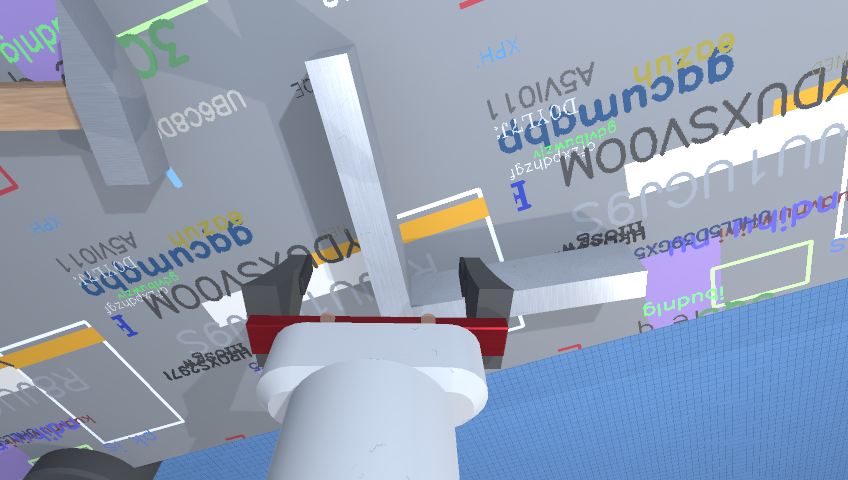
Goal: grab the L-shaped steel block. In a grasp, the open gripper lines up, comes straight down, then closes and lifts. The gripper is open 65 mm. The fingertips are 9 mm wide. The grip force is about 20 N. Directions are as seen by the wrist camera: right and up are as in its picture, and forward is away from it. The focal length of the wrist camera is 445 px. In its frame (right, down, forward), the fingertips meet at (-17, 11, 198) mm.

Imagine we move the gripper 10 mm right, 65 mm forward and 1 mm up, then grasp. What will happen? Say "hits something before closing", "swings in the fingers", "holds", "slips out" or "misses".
swings in the fingers
